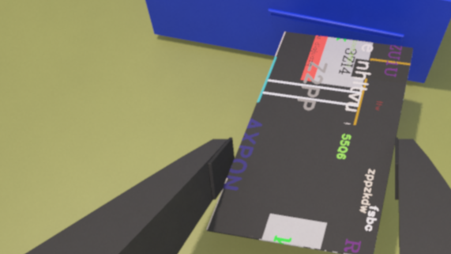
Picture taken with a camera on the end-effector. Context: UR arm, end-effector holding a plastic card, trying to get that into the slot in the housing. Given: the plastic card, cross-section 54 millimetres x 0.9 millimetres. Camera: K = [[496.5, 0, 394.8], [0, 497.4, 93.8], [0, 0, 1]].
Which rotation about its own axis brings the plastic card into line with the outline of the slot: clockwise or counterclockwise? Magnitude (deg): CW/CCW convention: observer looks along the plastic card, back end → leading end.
12 deg clockwise

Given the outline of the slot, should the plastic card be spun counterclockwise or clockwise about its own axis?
Clockwise

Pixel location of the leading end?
(348, 40)

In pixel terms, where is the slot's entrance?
(336, 26)

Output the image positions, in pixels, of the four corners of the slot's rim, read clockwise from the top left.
(273, 13), (398, 37), (397, 39), (273, 15)

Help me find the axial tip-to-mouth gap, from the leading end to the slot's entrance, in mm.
6.0

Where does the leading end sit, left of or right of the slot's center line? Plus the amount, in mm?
5.7 mm right

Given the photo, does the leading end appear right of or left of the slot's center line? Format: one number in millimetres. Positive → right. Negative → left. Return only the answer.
+5.7

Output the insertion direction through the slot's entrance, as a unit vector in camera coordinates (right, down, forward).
[0.07, -0.80, 0.60]

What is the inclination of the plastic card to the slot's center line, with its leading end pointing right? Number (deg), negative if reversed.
+5

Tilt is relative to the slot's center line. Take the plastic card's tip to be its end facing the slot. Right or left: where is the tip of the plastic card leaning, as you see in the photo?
right

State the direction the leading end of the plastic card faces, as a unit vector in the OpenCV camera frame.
[0.17, -0.81, 0.57]

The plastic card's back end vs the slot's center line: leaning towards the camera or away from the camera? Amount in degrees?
3 deg away

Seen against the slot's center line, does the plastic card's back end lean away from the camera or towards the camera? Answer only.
Away

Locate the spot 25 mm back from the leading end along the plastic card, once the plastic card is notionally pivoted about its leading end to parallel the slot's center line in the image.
(340, 87)

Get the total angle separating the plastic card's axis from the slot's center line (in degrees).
6
